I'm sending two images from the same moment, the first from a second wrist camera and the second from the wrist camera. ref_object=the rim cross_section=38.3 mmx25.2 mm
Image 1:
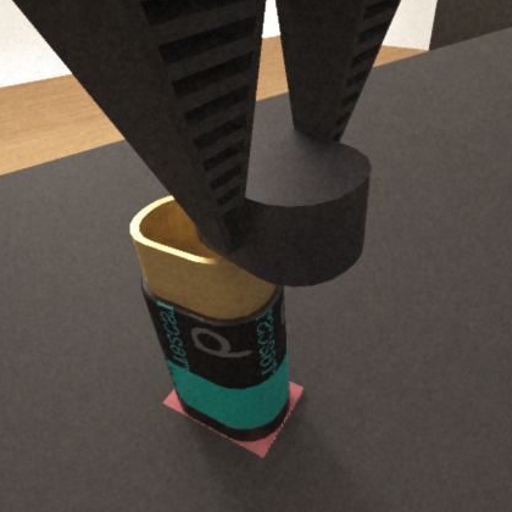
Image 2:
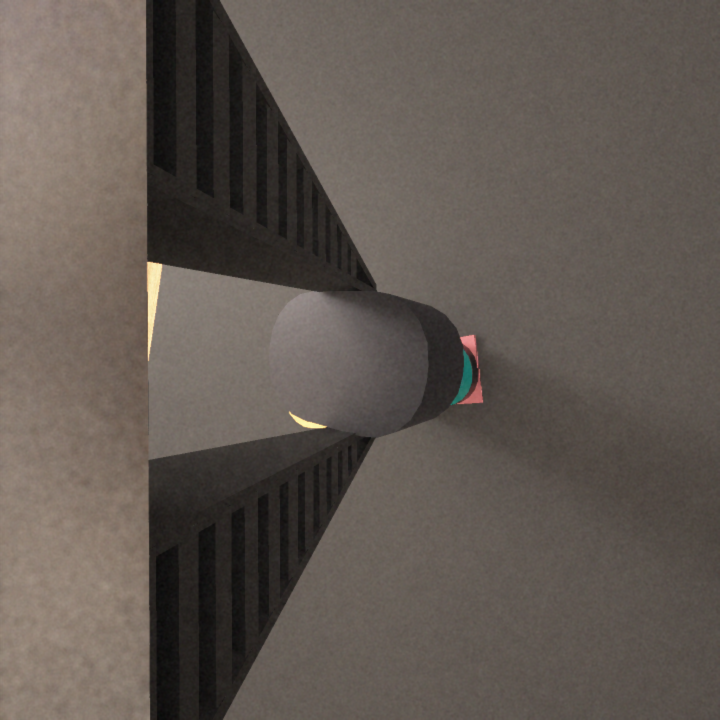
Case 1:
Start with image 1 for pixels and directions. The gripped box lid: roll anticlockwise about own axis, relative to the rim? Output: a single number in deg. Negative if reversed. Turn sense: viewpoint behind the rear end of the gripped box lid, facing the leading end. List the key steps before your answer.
Across its leading end, its midline runs from [218, 205] to [349, 269]
Matched to the rim, that would run from [205, 213] to [360, 256]
So it's rolled about 14° clockwise
Answer: -14
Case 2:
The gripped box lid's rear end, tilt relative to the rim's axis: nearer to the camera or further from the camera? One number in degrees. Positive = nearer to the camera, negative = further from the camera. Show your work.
Leading end at [276, 233]
10 mm back along its center line: [273, 197]
If it were straight, that would be at [273, 197]
The difference has a component of 0.0 px further from the camera
At about 2.3 px/mm, that's 0.0 / 2.3 = 0.0 mm
Its rear end leans asin(0.0 / 10) = 0° that way
Answer: 0
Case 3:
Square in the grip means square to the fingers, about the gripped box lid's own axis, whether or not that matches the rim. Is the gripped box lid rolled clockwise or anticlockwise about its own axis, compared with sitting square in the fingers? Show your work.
Across its leading end, its midline runs from [218, 205] to [349, 269]
Square in the fingers, that would run from [212, 208] to [355, 263]
So it's rolled about 6° clockwise
Answer: clockwise
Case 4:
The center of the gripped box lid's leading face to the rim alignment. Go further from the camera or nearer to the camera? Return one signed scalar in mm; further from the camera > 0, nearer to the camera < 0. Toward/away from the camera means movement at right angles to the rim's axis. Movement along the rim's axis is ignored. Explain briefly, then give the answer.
Image 1: leading end at [276, 233], rim at [200, 224]
Image 2: leading end at [383, 359], rim at [328, 384]
Let g be the gap along the axis, d the offset away from image 1's camera, and s the offset to the right in image 1
s ≈ 18.5 mm
In image 1 it looks -5.4 mm out along the axis: 0.84 g + 0.54 d - 0.05 s = -5.4
In image 2 it looks -4.9 mm across the axis (down is positive): -0.79 d - 0.62 s = -4.9
Solving: g = 0.0 mm, d = -8.3 mm
Answer: +8.3
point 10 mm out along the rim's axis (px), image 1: [193, 190]
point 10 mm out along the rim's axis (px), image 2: [303, 386]
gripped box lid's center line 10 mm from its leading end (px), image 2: [361, 360]
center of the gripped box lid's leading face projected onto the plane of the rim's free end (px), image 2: [383, 359]
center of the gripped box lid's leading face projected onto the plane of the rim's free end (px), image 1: [276, 233]
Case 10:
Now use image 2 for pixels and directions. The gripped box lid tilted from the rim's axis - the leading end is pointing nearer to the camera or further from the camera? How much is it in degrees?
0 deg
